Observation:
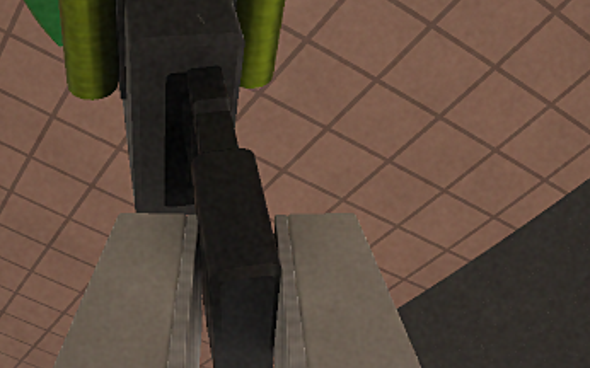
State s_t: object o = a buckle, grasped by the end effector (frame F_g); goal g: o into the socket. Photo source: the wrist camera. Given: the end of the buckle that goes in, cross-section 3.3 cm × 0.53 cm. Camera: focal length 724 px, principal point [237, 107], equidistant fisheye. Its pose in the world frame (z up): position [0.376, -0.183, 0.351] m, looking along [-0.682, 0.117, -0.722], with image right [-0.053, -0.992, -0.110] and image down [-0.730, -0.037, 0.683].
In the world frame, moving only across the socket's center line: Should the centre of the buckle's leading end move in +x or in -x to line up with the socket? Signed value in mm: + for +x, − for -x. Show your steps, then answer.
Move right ≈ -4.4 mm, along [0.04, -0.96, -0.29]
Move away from the camera ≈ 2.3 mm, along [-1.00, -0.02, -0.07]
x: -4.4 × 0.04 + 2.3 × -1.0 = -2.5 mm
Answer: -2.5
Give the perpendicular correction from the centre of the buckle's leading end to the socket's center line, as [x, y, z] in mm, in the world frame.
[-2.4, 4.1, 1.1]
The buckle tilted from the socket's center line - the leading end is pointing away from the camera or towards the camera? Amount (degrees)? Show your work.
Leading end at [206, 134]
30 mm back along its center line: [235, 289]
If it were straight, that would be at [241, 290]
The difference has a component of 2.1 px towards the camera
At about 3.45 px/mm, that's 2.1 / 3.45 = 0.6 mm
Its back end leans asin(0.6 / 30) = 1° that way, so its leading end points away from the camera
Answer: Away, 1 deg
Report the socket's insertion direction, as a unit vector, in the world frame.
[0.06, 0.29, -0.96]
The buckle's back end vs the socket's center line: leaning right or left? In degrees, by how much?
Left, 1 deg
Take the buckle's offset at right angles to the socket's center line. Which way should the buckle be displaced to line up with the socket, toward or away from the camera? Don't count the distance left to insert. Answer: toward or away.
away
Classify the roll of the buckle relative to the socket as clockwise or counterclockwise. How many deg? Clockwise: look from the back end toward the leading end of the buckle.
Counterclockwise, 5 deg
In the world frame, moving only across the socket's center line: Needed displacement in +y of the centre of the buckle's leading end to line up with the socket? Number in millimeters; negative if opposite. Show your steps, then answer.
Move right ≈ -4.4 mm, along [0.04, -0.96, -0.29]
Move away from the camera ≈ 2.3 mm, along [-1.00, -0.02, -0.07]
y: -4.4 × -0.96 + 2.3 × -0.02 = 4.2 mm
Answer: 4.2
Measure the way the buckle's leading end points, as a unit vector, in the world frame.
[0.04, 0.27, -0.96]
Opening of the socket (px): [182, 146]
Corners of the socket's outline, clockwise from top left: [165, 73], [204, 70], [195, 204], [164, 207]
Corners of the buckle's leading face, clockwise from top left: [186, 69], [221, 65], [224, 188], [194, 192]
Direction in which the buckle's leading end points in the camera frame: [-0.16, -0.70, 0.70]
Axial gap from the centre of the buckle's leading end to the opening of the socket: 0.5 mm
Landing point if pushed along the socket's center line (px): [206, 132]
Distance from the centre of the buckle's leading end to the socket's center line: 4.9 mm
